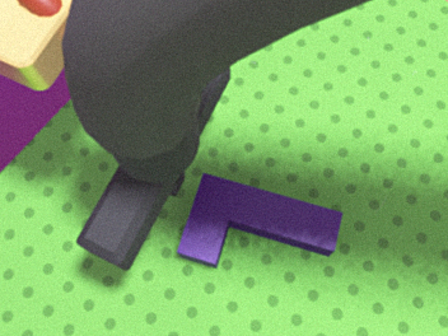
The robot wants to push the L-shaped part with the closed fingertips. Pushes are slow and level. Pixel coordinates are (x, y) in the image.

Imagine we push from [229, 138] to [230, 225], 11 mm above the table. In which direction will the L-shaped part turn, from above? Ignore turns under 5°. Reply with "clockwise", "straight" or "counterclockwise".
counterclockwise

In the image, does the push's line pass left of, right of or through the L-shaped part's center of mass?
Left of it

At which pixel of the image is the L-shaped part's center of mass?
[251, 220]

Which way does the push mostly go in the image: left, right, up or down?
down
